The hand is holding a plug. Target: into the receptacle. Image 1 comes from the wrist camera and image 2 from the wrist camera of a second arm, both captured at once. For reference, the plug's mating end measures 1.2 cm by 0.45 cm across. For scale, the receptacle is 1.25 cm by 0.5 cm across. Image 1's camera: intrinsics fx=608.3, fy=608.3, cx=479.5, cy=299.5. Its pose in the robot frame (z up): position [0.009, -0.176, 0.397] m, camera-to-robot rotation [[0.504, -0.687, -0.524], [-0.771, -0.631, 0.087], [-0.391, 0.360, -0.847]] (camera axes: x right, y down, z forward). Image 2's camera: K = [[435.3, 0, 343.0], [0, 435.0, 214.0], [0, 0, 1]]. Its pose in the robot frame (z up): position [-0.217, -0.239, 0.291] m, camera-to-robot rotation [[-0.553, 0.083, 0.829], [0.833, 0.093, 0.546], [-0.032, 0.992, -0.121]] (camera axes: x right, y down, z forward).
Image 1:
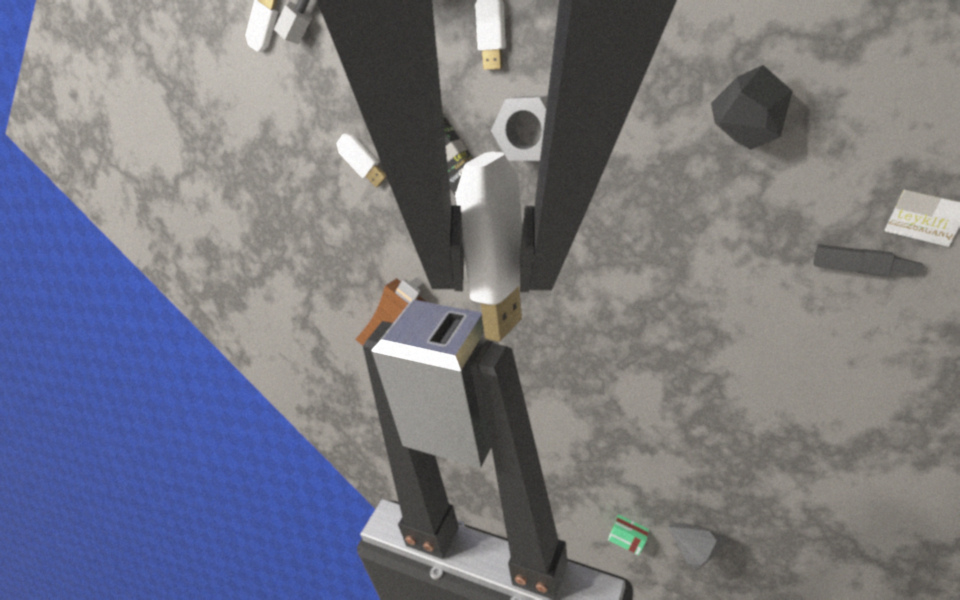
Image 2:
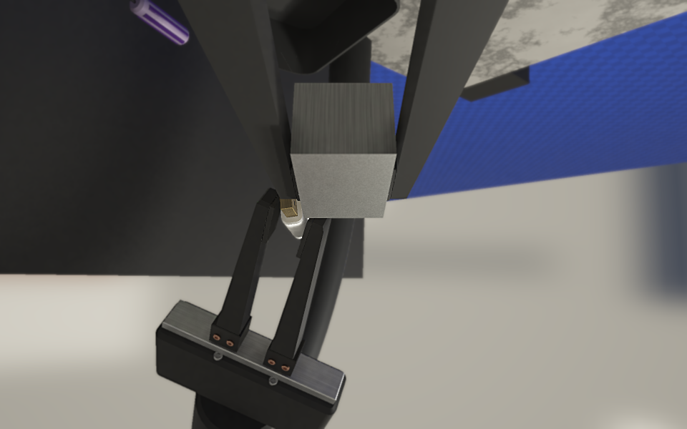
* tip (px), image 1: (504, 329)
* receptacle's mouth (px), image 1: (447, 328)
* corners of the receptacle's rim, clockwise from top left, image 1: (449, 312), (464, 315), (445, 345), (428, 341)
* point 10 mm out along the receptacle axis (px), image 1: (440, 299)
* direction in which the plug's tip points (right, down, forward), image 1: [0.11, 0.87, 0.48]
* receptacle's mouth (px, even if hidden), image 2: (331, 190)
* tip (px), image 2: (285, 192)
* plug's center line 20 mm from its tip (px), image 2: (294, 207)
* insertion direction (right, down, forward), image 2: [0.00, -0.40, -0.91]
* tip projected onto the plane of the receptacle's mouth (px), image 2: (283, 188)
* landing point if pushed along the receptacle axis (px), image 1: (505, 338)
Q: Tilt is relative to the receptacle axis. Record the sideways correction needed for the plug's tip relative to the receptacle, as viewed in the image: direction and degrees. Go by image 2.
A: Right, 5°
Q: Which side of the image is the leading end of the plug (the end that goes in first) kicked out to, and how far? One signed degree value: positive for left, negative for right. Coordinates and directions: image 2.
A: 5°
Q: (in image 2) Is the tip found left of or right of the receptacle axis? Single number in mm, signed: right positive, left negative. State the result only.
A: -16
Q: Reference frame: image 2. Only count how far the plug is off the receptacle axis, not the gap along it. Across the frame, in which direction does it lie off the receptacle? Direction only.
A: left
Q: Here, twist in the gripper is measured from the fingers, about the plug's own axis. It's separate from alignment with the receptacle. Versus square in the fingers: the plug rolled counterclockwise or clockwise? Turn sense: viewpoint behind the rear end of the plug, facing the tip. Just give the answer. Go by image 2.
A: clockwise
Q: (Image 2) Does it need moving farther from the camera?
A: No.
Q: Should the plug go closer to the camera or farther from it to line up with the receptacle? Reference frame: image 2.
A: Closer
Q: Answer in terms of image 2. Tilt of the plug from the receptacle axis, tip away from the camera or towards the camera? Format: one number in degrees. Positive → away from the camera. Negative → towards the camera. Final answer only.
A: -8
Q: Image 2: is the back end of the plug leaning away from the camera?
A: yes
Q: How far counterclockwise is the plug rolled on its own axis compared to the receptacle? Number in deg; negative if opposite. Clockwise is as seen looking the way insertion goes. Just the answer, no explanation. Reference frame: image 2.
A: -7
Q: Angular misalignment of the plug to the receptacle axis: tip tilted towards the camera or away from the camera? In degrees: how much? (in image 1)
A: 9° towards
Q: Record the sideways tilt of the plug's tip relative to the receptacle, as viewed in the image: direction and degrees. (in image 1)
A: Left, 2°
